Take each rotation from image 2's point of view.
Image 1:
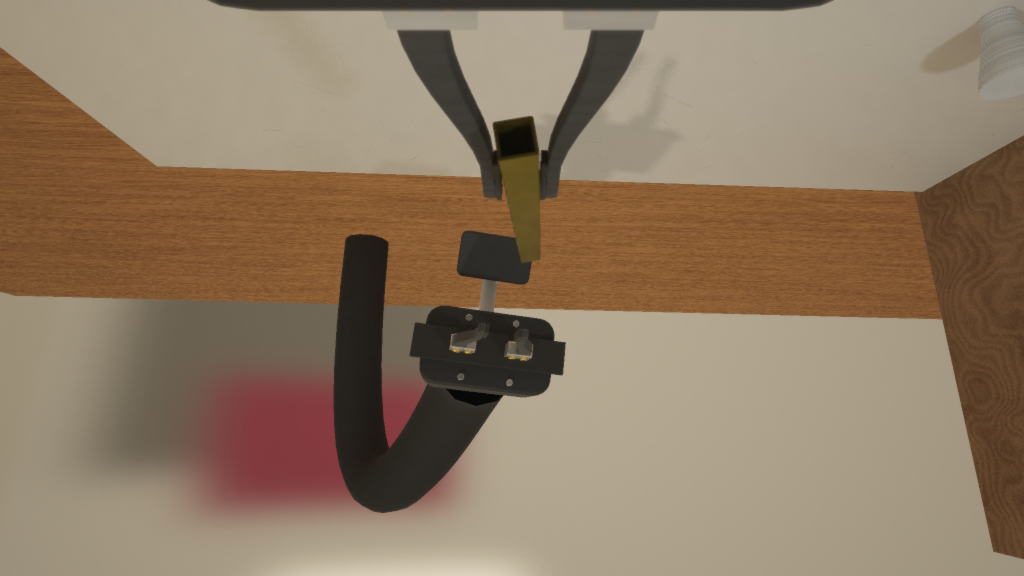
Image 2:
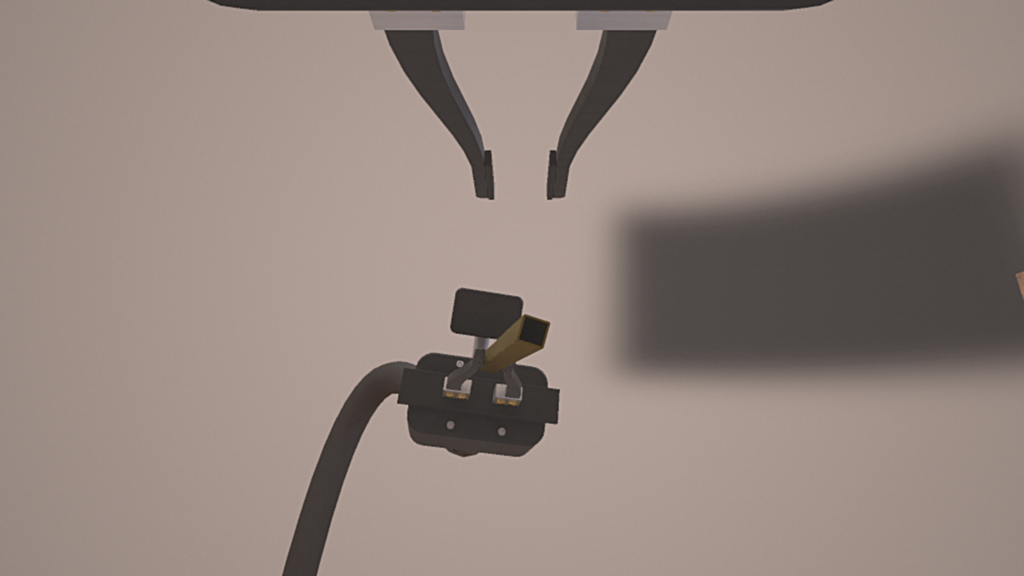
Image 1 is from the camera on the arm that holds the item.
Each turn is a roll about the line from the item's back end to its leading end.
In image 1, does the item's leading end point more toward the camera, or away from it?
away
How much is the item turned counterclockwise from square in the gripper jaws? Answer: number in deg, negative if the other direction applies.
-9
